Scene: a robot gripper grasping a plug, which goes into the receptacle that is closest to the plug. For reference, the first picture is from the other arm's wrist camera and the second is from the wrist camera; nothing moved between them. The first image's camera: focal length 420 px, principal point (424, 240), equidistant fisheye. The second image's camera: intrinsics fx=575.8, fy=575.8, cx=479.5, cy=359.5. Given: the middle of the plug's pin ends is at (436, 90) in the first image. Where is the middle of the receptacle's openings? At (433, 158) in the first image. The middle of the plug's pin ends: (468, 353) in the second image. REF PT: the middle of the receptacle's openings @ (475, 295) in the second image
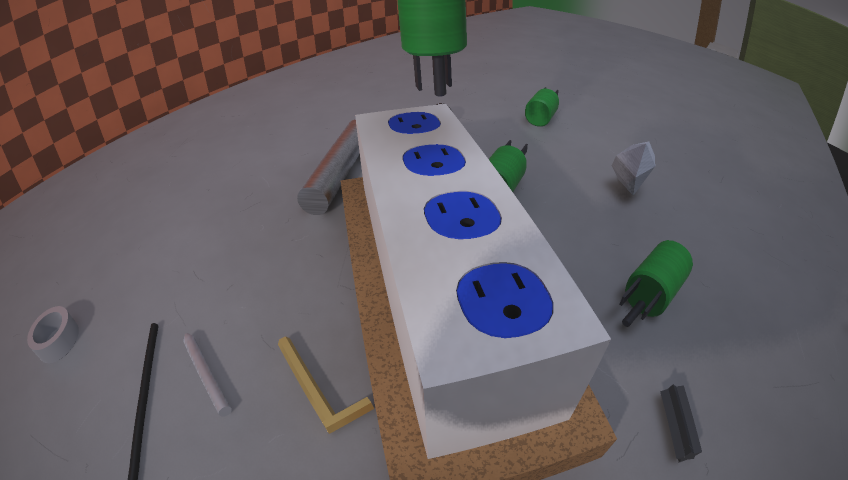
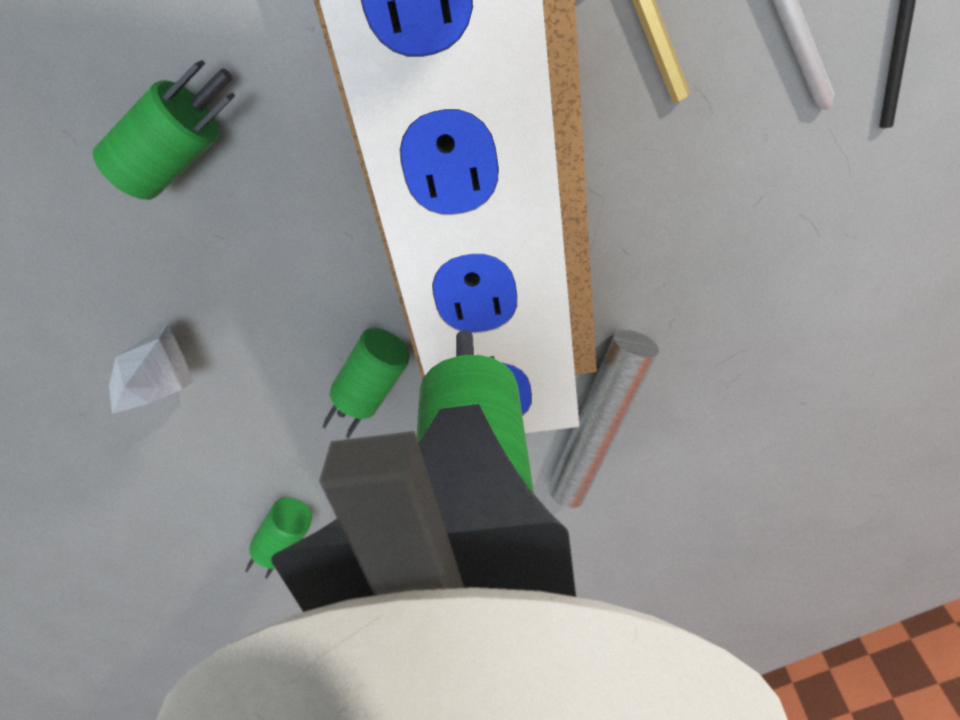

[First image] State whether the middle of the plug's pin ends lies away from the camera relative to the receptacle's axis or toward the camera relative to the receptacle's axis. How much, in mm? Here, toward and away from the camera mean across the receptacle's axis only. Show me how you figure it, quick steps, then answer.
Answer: The first image: tip at (436, 90), receptacle at (433, 158)
The second image: tip at (468, 353), receptacle at (475, 295)
Let g be the gap along the axis, d the offset away from the first image's camera, and s the offset to the right in the first image
s ≈ 1.8 mm
In the first image it looks 28.2 mm out along the axis: 0.88 g + 0.48 d = 28.2
In the second image it looks 16.1 mm out along the axis: 0.5 g + 0.87 d - 0.06 s = 16.1
Solving: g = 31.9 mm, d = 0.3 mm
=> 0.3 mm away

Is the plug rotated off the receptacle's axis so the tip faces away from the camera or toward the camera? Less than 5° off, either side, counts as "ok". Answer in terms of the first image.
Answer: ok

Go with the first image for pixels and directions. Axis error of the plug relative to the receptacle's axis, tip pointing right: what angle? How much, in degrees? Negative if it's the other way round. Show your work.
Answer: Tip at (436, 90)
30 mm back along its center line: (432, 19)
If it were straight, that would be at (435, 19)
The difference has a component of 3.3 px left
At about 2.63 px/mm, that's 3.3 / 2.63 = 1.3 mm
Its back end leans asin(1.3 / 30) = 2° that way, so its tip points right
=> 2

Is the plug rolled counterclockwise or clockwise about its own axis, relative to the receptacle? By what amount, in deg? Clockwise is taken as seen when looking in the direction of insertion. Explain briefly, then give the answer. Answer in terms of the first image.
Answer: Across its tip, its midline runs from (419, 92) to (453, 88)
Matched to the receptacle, that would run from (419, 92) to (453, 88)
So it's rolled about 0°
=> 0°

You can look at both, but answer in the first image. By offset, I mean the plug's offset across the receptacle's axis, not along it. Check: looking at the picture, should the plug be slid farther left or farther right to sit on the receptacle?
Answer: Farther left

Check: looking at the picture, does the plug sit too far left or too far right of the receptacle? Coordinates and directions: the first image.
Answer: Too far right
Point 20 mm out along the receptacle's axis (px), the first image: (433, 117)
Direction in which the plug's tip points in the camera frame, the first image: [0.07, 0.77, 0.64]
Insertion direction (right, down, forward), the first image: [0.03, 0.77, 0.64]
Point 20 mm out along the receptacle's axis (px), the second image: (474, 329)
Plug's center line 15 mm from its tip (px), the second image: (469, 386)
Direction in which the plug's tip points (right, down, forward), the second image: [-0.04, -0.59, 0.80]
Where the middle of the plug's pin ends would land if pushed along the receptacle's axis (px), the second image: (469, 296)
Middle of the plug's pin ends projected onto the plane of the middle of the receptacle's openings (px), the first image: (437, 158)
